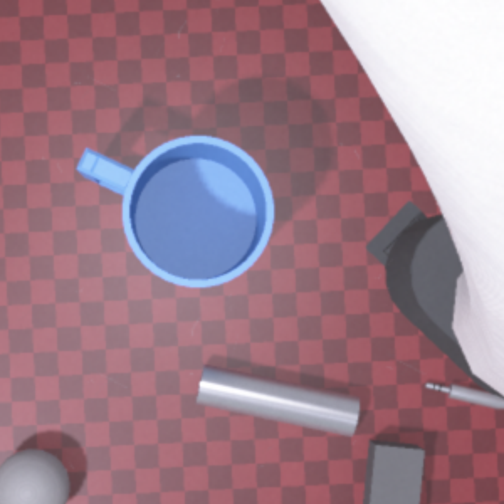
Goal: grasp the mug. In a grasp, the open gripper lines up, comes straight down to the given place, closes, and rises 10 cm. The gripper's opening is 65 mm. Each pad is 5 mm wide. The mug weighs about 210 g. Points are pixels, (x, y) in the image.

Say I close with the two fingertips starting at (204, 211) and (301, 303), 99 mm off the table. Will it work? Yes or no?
No
